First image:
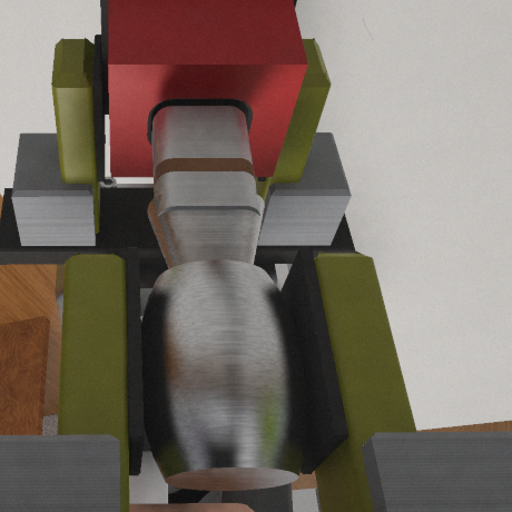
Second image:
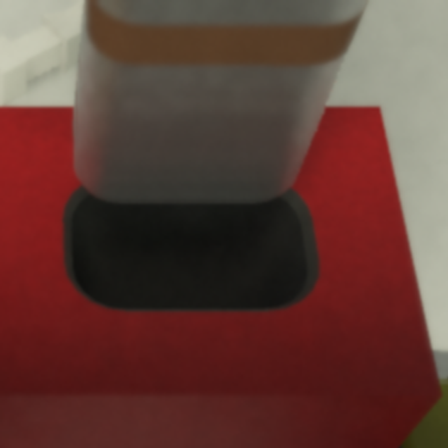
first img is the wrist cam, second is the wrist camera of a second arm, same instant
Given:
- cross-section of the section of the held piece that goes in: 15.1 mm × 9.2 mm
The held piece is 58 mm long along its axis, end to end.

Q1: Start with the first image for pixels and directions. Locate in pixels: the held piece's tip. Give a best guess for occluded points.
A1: (197, 126)

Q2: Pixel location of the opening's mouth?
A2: (199, 126)

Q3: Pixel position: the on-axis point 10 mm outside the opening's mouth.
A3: (203, 169)

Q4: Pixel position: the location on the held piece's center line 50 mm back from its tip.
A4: (225, 412)

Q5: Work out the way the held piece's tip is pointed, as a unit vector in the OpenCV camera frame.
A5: [-0.01, -0.87, 0.49]

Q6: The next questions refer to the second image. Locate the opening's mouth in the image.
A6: (189, 240)

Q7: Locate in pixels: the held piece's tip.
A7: (181, 152)

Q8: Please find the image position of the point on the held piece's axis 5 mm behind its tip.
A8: (195, 95)

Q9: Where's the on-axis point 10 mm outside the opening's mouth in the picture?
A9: (218, 134)

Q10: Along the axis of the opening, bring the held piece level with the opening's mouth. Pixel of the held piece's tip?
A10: (171, 195)

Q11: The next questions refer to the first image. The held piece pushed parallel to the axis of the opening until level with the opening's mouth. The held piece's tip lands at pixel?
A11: (195, 108)

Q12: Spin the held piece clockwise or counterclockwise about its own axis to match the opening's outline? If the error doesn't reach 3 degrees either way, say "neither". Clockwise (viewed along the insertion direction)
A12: neither

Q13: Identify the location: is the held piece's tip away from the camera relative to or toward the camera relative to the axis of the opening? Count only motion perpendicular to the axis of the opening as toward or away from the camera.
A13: toward

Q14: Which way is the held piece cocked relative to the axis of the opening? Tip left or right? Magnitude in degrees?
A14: left, 0.1 degrees

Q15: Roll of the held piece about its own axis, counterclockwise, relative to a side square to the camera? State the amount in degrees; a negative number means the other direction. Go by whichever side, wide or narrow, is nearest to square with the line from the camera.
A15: -10.4

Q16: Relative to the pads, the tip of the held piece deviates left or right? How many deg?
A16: 0.0 degrees
